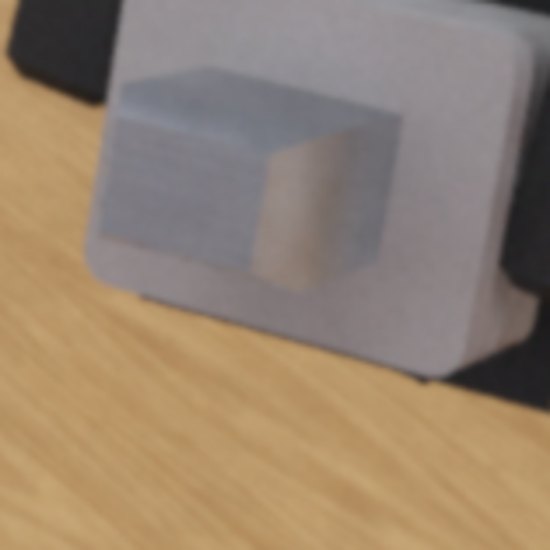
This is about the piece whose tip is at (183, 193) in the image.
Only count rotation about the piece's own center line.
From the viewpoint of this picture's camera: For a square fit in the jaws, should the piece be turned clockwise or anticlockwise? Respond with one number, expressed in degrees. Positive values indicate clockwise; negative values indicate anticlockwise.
6
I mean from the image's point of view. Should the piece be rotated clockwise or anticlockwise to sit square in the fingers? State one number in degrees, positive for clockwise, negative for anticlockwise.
6
